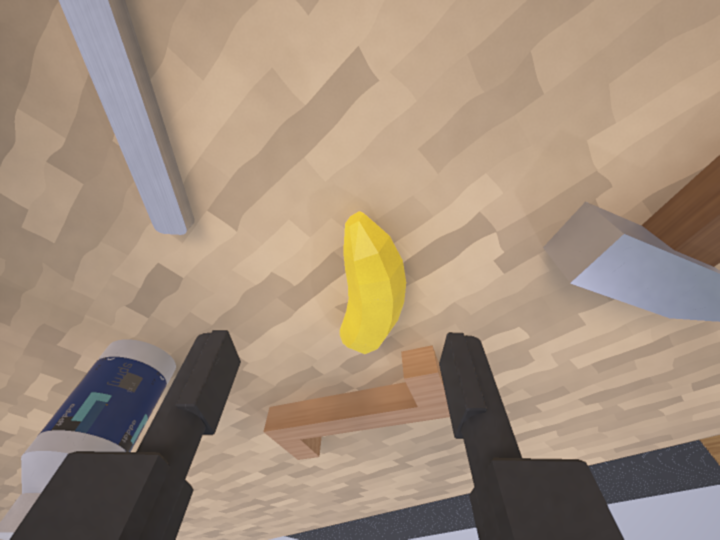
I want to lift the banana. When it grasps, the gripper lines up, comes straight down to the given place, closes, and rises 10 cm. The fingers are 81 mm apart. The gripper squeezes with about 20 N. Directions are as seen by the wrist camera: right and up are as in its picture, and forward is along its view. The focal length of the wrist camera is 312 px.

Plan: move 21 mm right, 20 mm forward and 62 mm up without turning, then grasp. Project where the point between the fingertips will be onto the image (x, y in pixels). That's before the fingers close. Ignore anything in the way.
(387, 200)

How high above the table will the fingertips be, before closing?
14 mm

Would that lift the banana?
No
